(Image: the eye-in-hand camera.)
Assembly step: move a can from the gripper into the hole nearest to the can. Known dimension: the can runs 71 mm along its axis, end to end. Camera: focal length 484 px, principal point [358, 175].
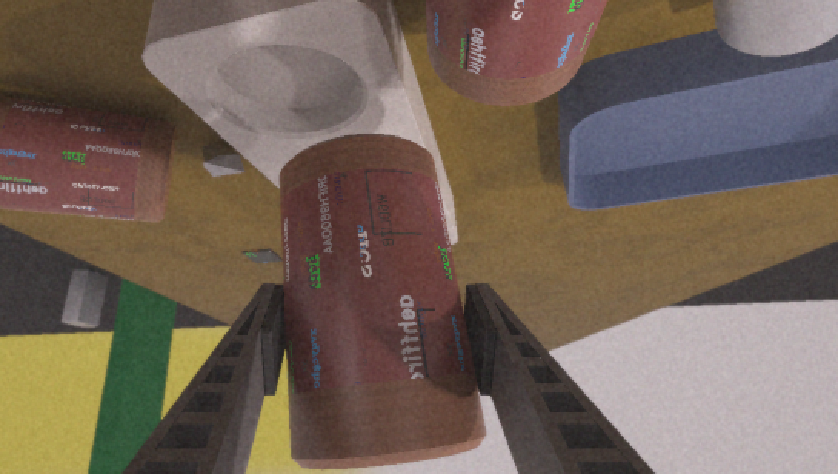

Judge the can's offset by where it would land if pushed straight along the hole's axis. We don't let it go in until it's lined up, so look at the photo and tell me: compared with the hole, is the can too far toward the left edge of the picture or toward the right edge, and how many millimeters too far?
Toward the right edge, 20 mm

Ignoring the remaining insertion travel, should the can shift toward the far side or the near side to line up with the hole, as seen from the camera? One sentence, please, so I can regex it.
It should shift toward the far side.

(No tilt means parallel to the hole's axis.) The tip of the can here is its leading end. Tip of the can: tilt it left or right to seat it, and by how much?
Right by 4.5°

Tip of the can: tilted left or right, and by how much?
Left by 4.5°

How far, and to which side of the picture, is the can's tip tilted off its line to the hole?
4.5° to the left
